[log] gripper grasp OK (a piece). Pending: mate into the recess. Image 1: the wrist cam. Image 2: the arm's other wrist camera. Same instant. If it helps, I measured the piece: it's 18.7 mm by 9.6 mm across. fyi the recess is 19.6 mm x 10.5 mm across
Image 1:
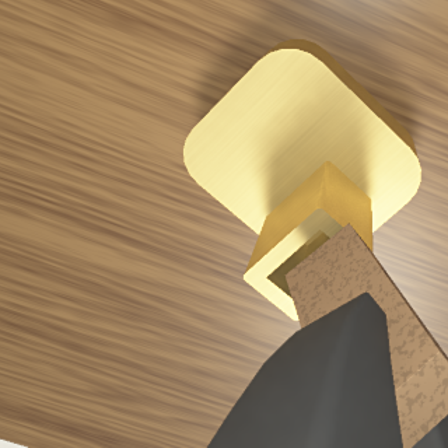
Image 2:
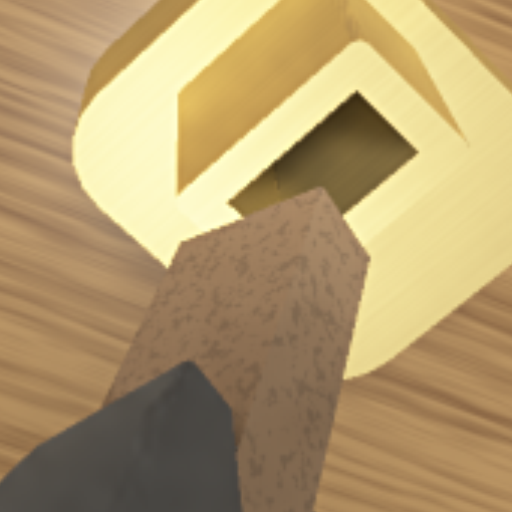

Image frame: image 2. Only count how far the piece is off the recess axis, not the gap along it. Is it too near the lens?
No

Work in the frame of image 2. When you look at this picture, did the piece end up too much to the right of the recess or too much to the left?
left

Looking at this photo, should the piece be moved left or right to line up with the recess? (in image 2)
It should be moved right.

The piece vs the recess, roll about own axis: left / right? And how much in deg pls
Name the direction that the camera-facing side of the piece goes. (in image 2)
right, 10°

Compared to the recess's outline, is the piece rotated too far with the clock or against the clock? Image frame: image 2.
with

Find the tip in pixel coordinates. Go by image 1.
[329, 262]

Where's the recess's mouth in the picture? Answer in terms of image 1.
[307, 266]

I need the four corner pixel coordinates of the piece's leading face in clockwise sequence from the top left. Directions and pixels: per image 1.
[285, 275], [348, 222], [371, 250], [309, 302]

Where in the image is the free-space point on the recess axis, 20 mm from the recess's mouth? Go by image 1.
[297, 323]

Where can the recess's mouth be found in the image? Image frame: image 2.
[322, 177]

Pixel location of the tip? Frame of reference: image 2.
[272, 248]

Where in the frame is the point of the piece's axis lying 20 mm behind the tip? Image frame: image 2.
[223, 386]

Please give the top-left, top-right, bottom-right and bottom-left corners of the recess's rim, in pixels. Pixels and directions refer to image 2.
[226, 202], [356, 89], [420, 152], [289, 260]

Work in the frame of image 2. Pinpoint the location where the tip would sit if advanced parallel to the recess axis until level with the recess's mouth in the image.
[268, 219]

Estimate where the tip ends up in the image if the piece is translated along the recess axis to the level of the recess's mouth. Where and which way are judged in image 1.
[330, 248]

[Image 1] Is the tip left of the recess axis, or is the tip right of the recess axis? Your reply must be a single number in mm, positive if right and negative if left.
5

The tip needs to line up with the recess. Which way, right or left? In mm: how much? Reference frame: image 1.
left, 5 mm
